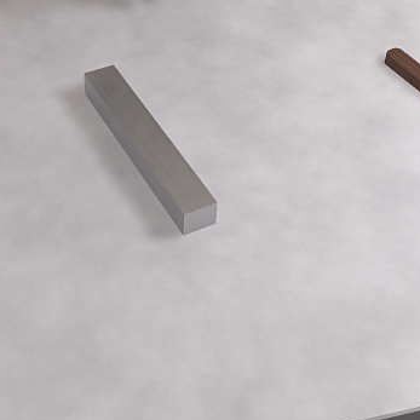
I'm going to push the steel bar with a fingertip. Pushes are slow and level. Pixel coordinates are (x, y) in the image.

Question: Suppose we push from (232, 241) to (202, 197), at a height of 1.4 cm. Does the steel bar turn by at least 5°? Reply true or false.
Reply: false
